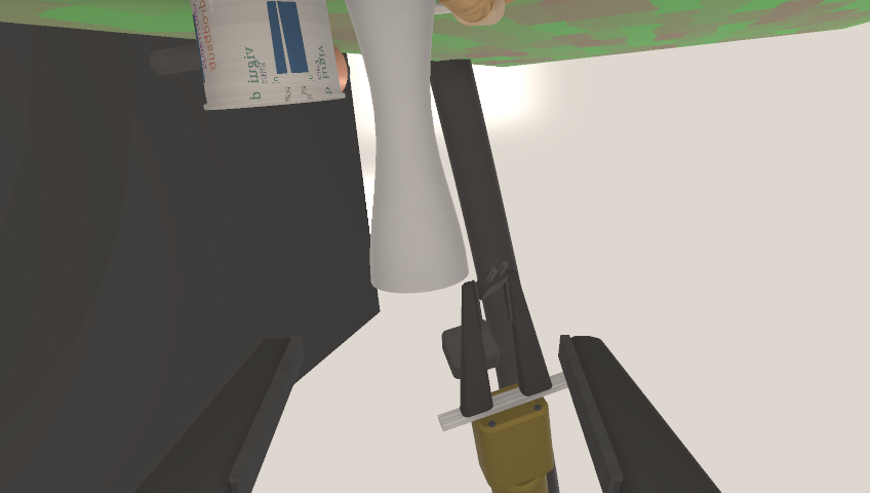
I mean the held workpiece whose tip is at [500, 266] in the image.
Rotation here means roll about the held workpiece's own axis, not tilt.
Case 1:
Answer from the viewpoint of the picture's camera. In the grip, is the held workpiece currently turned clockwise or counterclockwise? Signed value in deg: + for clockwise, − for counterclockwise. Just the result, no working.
-15
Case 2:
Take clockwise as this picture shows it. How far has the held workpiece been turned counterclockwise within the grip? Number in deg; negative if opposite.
15
